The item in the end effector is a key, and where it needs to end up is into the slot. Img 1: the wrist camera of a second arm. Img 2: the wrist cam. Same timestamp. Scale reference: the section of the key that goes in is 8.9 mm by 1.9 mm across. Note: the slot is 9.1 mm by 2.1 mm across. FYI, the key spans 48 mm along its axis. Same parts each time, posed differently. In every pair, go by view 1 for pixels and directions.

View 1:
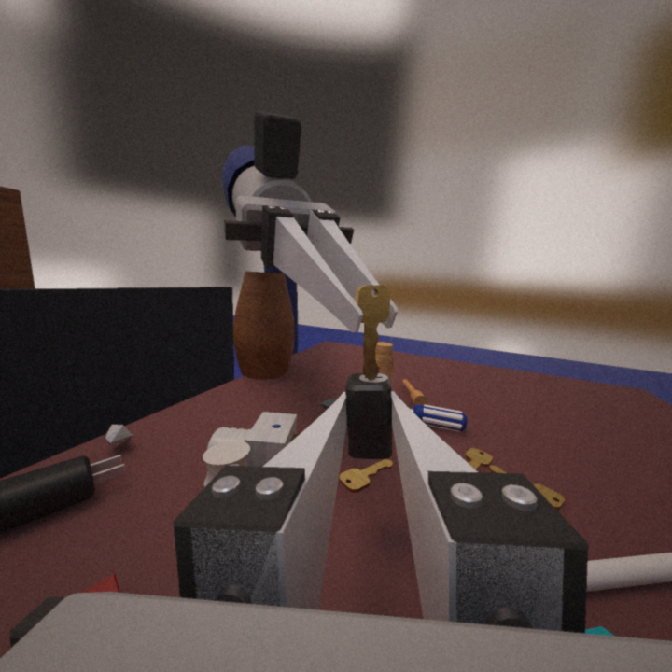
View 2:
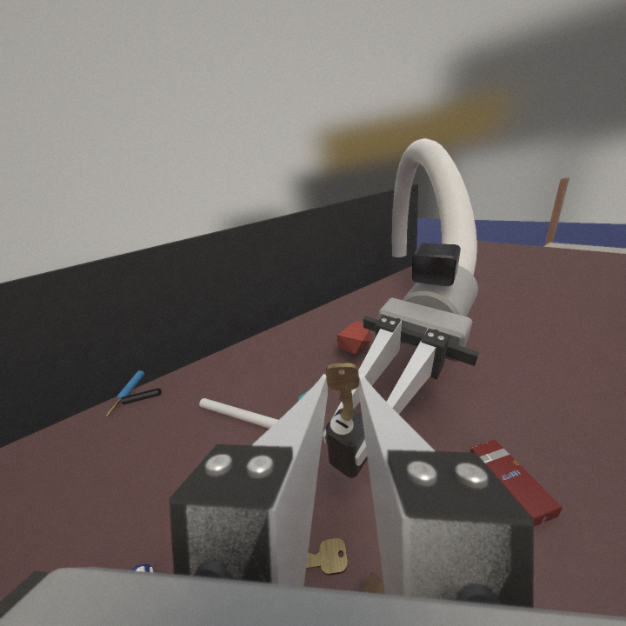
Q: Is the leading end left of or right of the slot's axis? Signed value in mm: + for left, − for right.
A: 1.1
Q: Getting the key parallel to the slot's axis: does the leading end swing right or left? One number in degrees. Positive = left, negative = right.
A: -3
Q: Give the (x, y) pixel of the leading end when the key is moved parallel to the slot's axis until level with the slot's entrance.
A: [371, 380]

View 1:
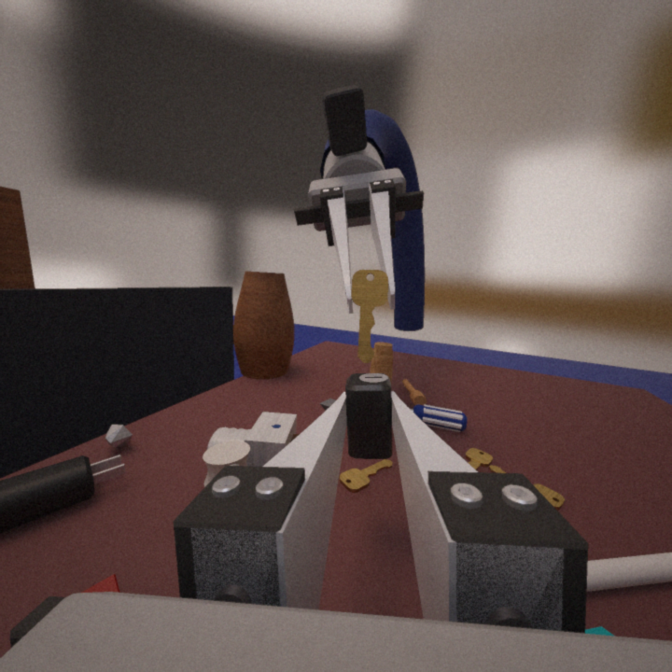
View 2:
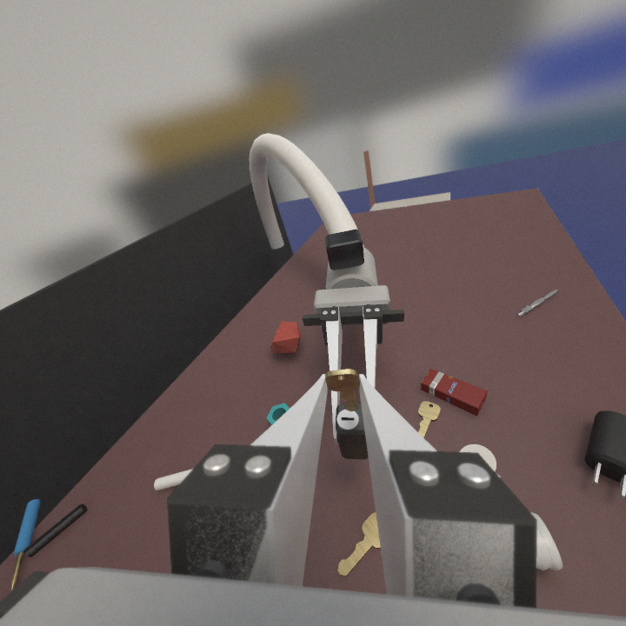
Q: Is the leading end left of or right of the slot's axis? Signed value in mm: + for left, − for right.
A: 3.7
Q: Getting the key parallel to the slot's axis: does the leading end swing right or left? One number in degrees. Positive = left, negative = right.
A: -4
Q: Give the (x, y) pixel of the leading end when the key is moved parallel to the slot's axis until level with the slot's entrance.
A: [366, 378]
